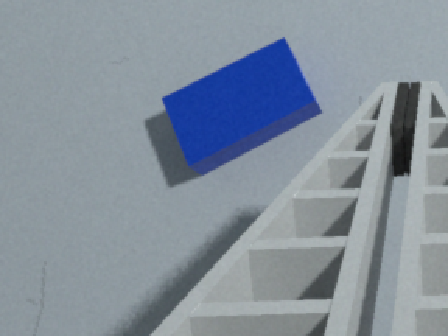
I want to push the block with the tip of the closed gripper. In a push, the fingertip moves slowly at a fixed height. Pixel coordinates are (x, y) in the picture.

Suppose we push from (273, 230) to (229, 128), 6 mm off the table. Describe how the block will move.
It slides, and turns clockwise by about 25° (seen from above).
